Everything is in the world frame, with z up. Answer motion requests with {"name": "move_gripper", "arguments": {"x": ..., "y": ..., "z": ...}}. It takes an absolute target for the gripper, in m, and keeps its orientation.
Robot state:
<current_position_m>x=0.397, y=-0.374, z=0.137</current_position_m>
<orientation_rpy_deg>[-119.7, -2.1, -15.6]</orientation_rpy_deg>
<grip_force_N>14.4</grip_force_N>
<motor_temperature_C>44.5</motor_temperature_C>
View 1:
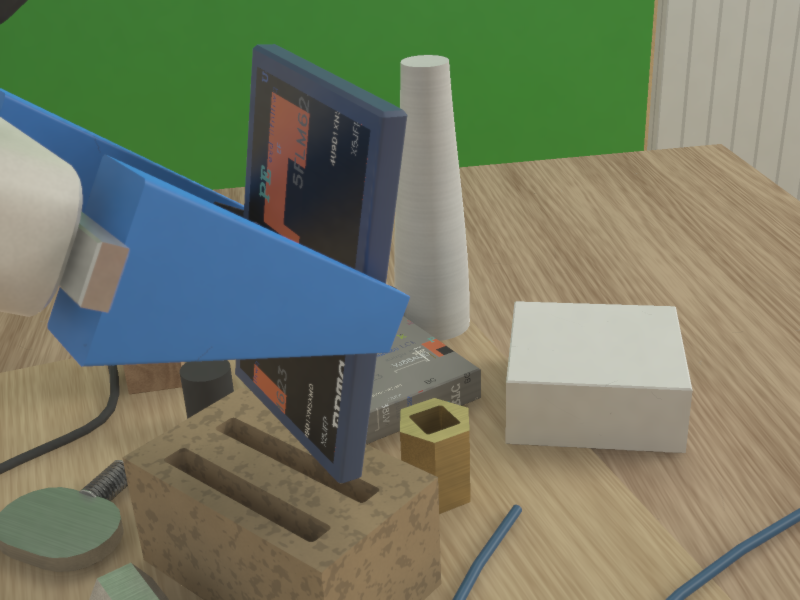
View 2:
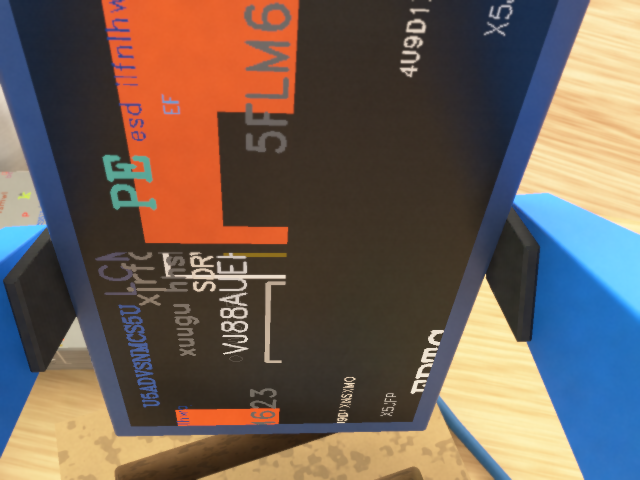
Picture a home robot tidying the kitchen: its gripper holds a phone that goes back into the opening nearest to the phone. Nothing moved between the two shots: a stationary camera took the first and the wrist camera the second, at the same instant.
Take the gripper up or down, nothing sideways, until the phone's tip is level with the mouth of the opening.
{"name": "move_gripper", "arguments": {"x": 0.397, "y": -0.374, "z": 0.122}}
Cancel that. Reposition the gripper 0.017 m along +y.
{"name": "move_gripper", "arguments": {"x": 0.397, "y": -0.357, "z": 0.137}}
